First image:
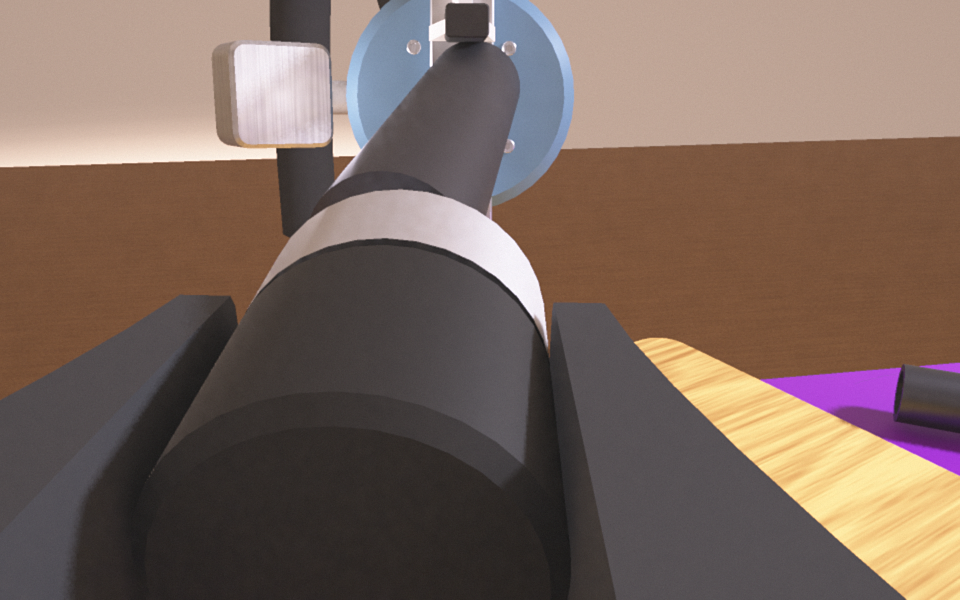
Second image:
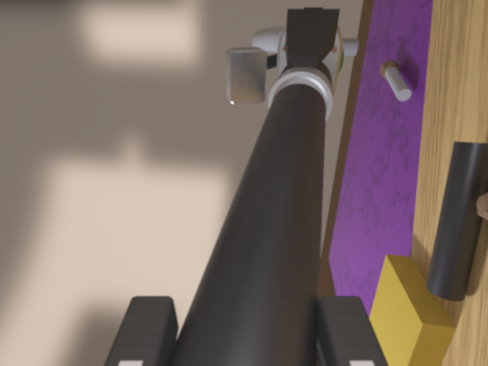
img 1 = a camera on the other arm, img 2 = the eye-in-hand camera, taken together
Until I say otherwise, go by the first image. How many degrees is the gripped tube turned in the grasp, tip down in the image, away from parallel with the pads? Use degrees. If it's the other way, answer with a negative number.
13
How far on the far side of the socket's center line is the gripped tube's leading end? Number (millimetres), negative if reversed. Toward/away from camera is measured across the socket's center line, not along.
2.3
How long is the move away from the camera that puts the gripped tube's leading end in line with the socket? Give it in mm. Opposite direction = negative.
-2.3
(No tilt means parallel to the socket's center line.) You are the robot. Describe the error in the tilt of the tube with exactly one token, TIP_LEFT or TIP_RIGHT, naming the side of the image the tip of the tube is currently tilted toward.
TIP_LEFT
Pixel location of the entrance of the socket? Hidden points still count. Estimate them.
[405, 321]
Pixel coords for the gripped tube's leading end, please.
[388, 252]
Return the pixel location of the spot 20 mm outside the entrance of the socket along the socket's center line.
[417, 263]
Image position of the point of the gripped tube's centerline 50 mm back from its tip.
[433, 165]
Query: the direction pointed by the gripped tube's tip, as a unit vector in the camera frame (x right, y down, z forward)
[-0.11, 0.45, -0.89]
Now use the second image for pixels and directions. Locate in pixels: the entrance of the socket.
[299, 105]
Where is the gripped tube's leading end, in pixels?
[297, 110]
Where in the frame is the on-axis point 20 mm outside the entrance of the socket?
[296, 116]
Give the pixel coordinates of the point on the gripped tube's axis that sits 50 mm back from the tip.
[286, 163]
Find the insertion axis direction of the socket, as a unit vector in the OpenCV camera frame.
[0.24, -0.55, 0.80]
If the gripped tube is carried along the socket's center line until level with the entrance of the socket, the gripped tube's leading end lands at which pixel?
[301, 96]
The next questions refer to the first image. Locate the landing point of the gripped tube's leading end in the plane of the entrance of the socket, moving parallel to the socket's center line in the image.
[366, 326]
